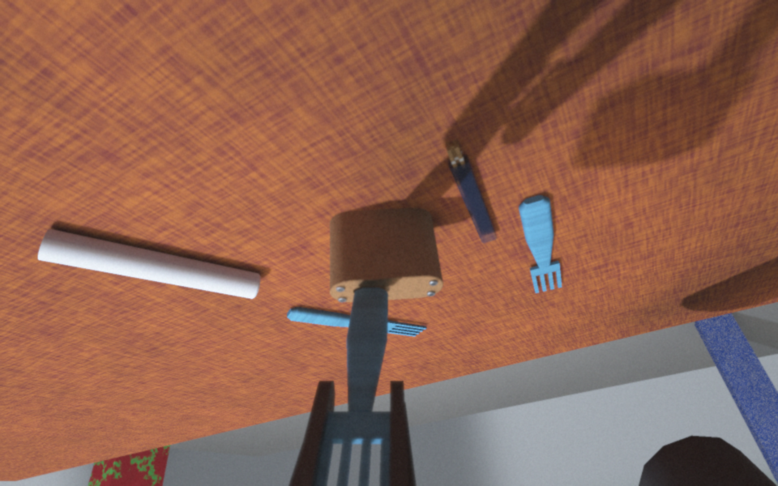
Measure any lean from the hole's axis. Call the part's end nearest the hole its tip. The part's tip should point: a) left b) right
a
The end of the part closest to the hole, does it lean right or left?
It leans right.
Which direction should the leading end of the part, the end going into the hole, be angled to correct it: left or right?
left
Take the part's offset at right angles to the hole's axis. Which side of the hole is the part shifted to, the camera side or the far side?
The camera side, 2 mm.
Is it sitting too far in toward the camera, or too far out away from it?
Too far in toward the camera
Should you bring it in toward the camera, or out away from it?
Out away from it
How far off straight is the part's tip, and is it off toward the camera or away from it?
32.7°, away from the camera
